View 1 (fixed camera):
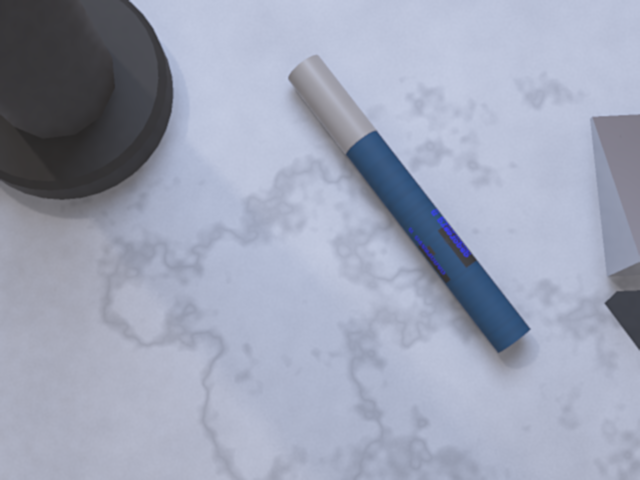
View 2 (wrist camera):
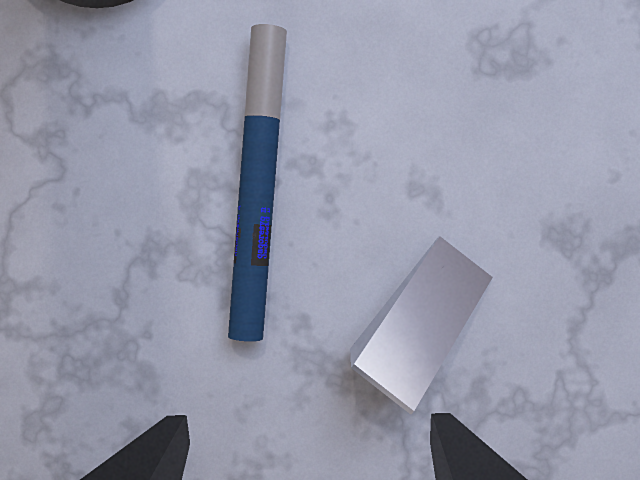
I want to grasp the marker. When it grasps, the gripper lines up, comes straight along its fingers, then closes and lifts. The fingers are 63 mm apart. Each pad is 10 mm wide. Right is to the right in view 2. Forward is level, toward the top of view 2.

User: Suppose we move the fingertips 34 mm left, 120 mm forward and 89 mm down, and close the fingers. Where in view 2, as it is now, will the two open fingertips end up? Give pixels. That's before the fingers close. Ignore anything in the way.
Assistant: (157, 59) and (314, 54)

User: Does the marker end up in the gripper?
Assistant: No.

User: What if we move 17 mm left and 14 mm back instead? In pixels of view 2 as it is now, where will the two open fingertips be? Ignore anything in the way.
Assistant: (125, 479) and (365, 479)

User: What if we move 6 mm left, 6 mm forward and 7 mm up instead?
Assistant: (155, 414) and (408, 412)
